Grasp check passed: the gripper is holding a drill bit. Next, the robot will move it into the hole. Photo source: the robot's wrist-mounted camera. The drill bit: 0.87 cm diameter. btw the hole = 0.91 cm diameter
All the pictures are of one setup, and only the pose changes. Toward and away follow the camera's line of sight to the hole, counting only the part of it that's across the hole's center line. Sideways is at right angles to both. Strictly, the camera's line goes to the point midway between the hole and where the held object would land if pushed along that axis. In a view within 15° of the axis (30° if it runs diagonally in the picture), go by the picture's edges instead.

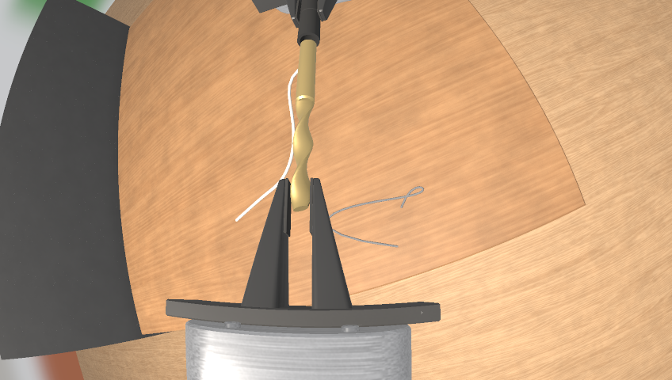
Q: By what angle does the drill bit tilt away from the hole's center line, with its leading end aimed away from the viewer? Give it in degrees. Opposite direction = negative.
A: 0
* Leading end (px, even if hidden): x=308, y=44
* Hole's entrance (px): x=308, y=41
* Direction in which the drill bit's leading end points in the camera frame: [-0.01, -0.93, 0.38]
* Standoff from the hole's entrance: 3.0 mm

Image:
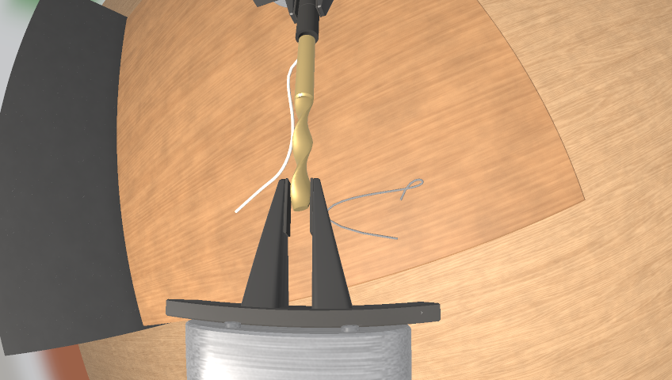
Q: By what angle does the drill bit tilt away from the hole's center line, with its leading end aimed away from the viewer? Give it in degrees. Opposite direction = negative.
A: 0
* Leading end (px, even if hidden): x=307, y=39
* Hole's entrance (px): x=306, y=38
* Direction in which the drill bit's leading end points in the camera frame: [-0.02, -0.94, 0.34]
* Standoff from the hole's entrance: 1.4 mm

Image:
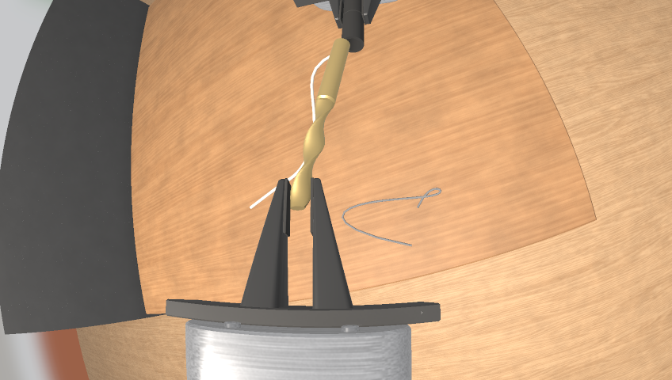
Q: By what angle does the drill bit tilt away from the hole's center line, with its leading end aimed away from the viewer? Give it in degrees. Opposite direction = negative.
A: +1
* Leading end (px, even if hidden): x=342, y=43
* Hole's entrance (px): x=352, y=44
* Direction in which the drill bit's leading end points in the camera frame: [0.20, -0.92, 0.35]
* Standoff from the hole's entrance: 2.2 mm

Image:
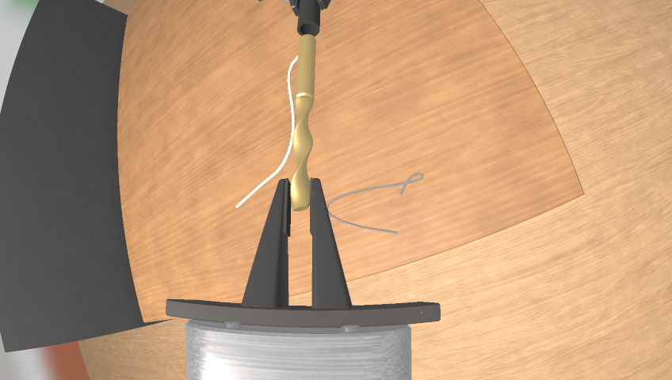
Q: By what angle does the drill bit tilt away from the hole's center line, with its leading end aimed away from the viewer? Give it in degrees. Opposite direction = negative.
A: 0
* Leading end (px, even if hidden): x=307, y=39
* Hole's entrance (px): x=308, y=29
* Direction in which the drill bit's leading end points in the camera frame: [-0.02, -0.94, 0.33]
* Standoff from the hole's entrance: 8.1 mm

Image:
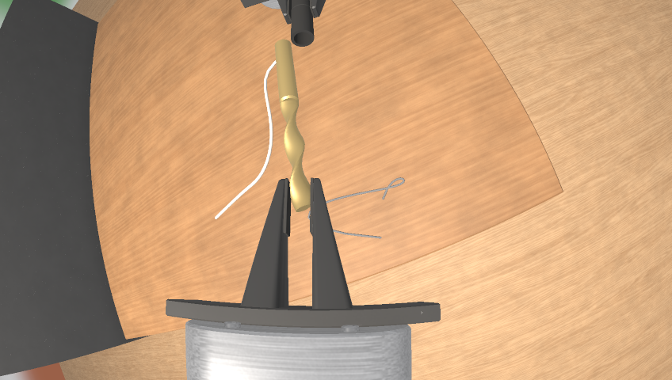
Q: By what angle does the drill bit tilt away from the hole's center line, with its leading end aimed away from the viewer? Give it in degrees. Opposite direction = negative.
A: +1
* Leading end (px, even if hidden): x=282, y=44
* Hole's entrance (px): x=302, y=38
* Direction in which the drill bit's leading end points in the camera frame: [-0.17, -0.92, 0.35]
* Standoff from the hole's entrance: 1.5 mm

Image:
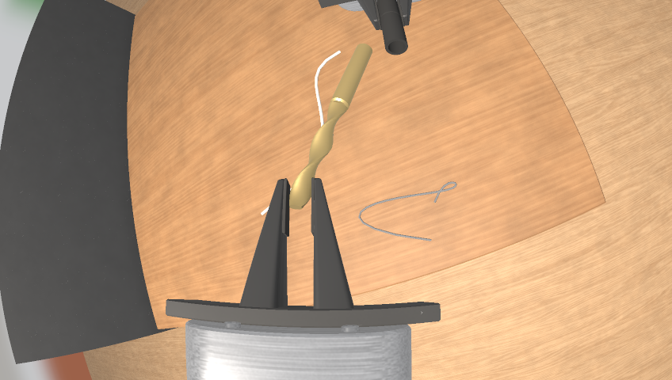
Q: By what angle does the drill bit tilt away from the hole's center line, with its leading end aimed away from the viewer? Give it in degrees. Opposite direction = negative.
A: +7
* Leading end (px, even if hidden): x=364, y=48
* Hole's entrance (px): x=396, y=47
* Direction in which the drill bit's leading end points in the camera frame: [0.33, -0.88, 0.35]
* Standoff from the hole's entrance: 1.8 mm

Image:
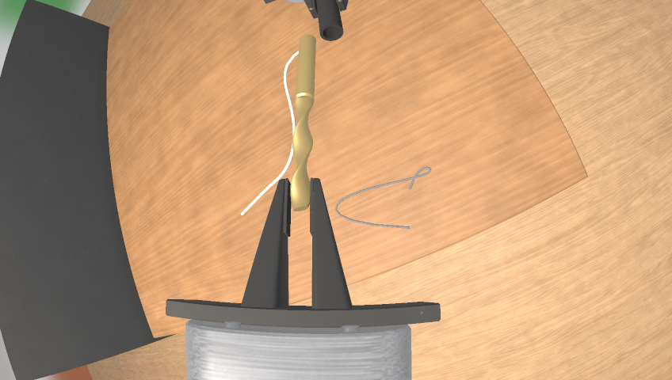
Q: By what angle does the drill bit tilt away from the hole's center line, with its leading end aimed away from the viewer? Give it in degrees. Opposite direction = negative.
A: +1
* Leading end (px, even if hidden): x=307, y=39
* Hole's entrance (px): x=331, y=32
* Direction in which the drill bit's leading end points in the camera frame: [-0.02, -0.94, 0.33]
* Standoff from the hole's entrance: 0.9 mm

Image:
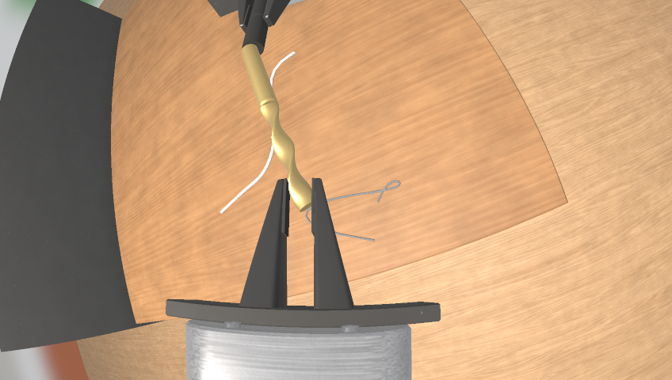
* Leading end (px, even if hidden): x=249, y=49
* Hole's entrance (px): x=252, y=48
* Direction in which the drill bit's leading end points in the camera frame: [-0.38, -0.88, 0.30]
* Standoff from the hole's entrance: 5.3 mm
